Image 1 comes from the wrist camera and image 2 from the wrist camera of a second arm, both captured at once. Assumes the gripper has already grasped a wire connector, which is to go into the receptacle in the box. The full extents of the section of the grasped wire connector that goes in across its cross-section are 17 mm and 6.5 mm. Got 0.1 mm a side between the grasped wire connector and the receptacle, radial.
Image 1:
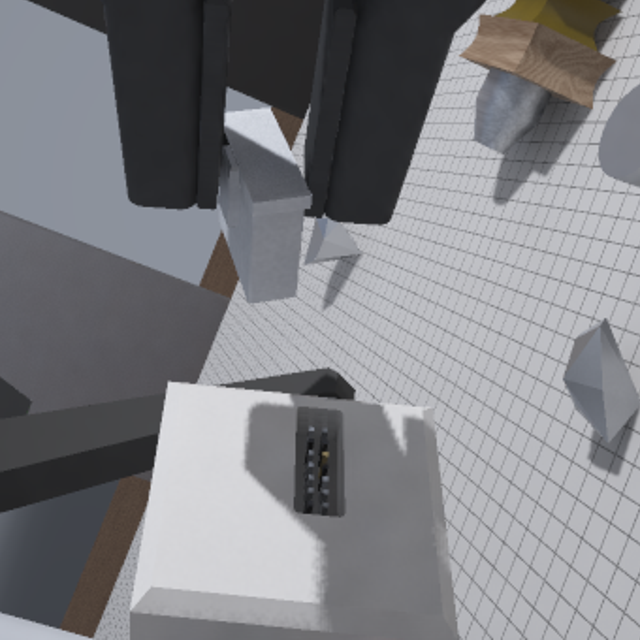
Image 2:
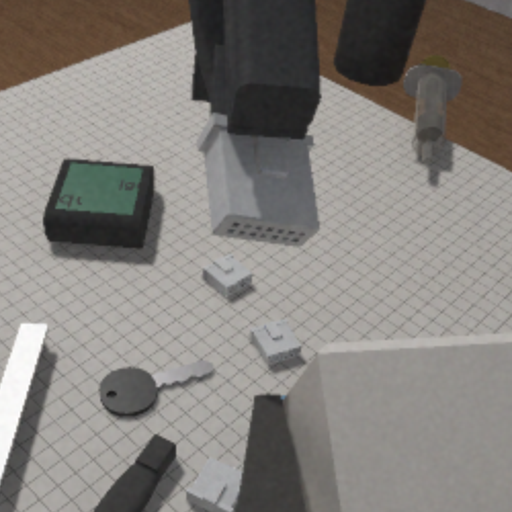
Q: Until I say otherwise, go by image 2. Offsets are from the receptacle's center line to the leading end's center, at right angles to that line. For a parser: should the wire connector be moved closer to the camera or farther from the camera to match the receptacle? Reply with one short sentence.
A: It should be moved farther from the camera.
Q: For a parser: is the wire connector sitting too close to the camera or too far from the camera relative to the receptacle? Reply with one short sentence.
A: It is too close to the camera.
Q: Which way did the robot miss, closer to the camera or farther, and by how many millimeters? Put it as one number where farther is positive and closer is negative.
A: -15 mm
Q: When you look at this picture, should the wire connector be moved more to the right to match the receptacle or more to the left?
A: right
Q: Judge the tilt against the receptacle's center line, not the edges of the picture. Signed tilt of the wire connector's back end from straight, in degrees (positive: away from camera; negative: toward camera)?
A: -2°
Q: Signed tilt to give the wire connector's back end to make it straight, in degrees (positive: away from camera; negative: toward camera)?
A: +2°
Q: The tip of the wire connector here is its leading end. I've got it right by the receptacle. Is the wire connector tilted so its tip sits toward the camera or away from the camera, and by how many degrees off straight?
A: Tip away from the camera, 2°
